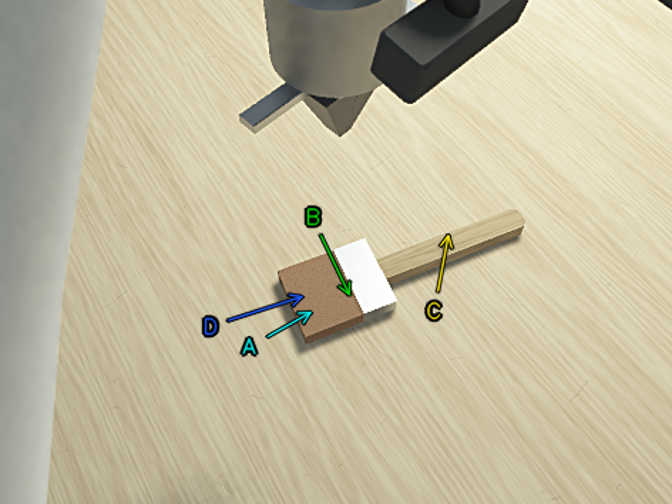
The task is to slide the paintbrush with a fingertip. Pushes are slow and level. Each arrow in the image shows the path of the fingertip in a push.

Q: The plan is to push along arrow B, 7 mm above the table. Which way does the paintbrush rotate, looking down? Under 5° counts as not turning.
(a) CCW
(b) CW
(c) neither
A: a
